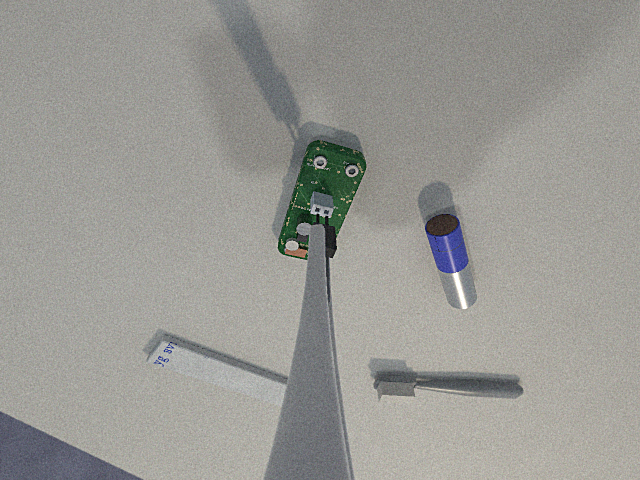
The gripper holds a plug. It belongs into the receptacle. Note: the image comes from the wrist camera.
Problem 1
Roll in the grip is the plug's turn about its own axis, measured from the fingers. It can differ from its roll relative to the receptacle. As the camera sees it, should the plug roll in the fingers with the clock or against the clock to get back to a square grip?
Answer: against the clock
